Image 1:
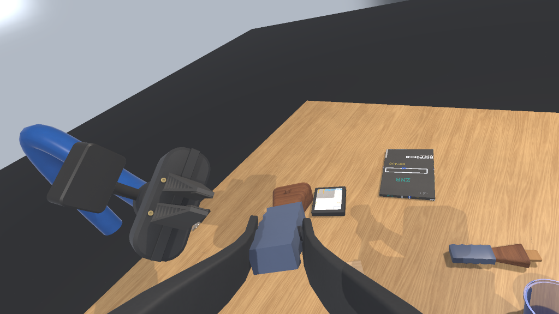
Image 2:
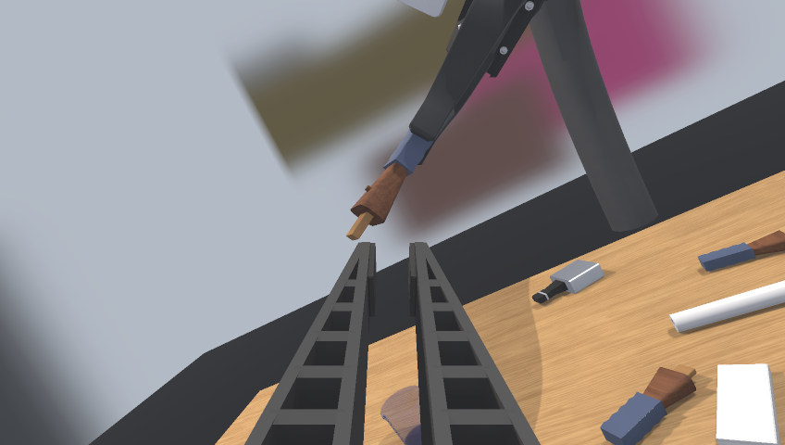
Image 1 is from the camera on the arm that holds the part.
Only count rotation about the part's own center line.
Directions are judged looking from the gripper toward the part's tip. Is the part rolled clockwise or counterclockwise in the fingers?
Counterclockwise

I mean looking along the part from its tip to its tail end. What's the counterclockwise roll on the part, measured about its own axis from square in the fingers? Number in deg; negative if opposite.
-17

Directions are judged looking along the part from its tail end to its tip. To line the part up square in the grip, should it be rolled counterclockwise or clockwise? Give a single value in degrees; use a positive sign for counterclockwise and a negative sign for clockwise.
-17

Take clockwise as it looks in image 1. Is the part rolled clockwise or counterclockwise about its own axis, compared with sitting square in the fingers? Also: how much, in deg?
Counterclockwise, 17°
